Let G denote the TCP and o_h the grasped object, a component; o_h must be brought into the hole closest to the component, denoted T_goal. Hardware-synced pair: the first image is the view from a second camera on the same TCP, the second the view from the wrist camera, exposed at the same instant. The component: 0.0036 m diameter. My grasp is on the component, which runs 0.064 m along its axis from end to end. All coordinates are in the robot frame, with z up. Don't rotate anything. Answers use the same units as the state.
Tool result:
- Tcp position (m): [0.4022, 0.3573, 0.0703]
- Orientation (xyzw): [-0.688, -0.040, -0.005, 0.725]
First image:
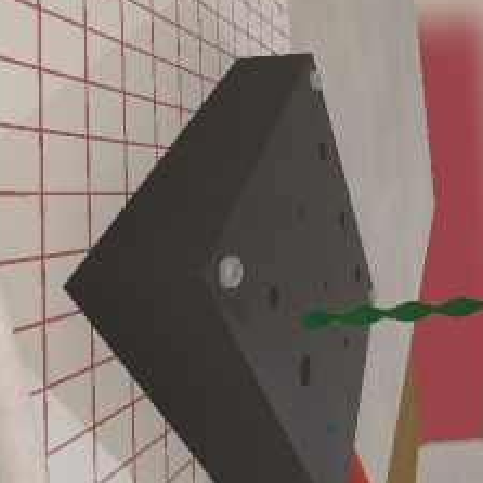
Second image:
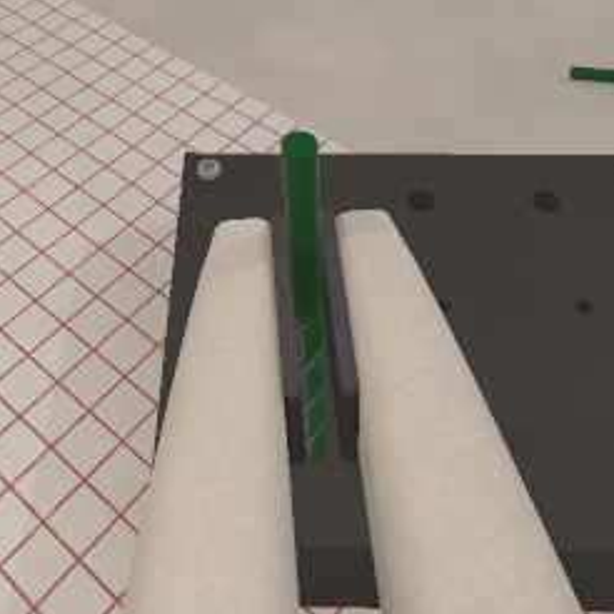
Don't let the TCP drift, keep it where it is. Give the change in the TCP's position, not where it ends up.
[0.0000, 0.0000, 0.0000]
